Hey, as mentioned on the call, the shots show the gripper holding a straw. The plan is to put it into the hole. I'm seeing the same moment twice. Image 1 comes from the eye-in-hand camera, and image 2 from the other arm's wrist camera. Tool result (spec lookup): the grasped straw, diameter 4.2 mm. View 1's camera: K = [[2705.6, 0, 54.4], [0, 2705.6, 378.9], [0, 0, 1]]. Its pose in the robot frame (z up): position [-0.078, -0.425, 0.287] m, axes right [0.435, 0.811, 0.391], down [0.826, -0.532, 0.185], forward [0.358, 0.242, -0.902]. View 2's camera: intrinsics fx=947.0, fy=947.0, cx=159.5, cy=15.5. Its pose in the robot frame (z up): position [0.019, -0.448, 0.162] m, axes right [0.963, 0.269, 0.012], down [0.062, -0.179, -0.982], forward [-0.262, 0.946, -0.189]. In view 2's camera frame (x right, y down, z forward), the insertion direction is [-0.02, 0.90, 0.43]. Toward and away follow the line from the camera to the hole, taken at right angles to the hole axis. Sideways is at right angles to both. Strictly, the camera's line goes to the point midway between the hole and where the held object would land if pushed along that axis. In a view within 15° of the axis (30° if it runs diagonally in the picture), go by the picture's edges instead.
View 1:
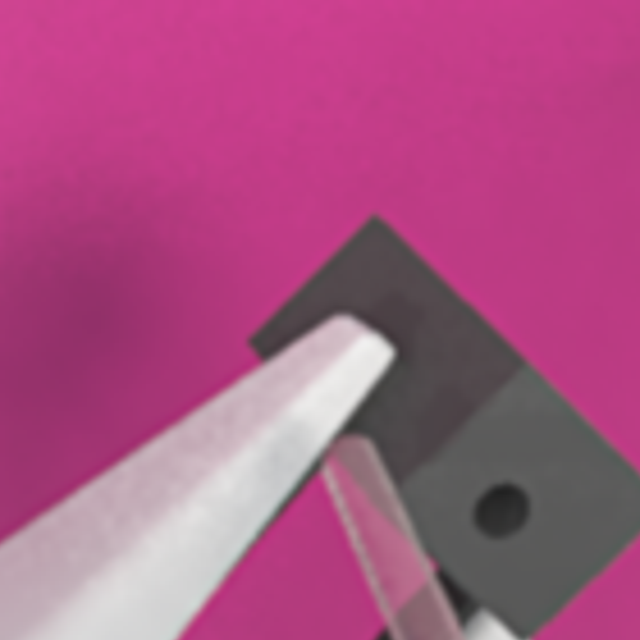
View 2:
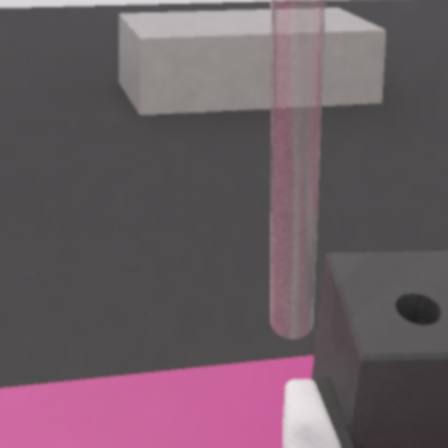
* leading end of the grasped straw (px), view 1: (349, 461)
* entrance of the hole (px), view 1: (502, 511)
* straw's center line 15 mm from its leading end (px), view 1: (389, 550)
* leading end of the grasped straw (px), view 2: (291, 321)
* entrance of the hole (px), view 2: (418, 308)
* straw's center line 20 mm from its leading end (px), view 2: (295, 165)
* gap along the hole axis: 3.5 mm
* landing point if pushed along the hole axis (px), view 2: (288, 348)
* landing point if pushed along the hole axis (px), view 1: (334, 442)

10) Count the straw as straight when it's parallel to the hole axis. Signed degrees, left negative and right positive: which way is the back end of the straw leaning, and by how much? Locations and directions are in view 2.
-3°

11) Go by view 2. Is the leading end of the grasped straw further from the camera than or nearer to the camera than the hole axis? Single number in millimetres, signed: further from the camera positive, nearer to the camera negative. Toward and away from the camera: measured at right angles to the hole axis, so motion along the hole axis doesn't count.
-9.6

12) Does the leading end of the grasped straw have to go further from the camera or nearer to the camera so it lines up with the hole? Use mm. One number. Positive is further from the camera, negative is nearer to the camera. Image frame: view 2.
9.6

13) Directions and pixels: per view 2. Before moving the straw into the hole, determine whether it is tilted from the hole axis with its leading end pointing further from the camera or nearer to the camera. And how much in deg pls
7° further

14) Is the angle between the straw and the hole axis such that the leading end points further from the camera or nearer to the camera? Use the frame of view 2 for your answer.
further

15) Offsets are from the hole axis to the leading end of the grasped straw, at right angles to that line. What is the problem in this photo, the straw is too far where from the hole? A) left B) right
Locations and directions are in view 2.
A
